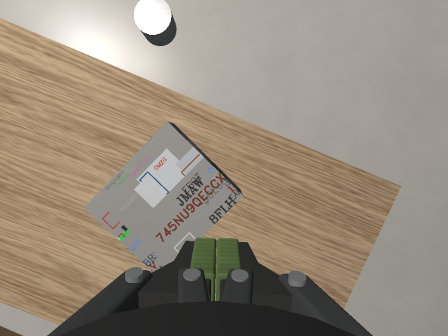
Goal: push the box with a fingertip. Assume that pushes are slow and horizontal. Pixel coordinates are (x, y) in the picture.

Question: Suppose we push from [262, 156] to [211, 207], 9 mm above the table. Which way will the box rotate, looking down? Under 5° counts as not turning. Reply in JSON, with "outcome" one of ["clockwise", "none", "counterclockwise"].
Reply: {"outcome": "clockwise"}
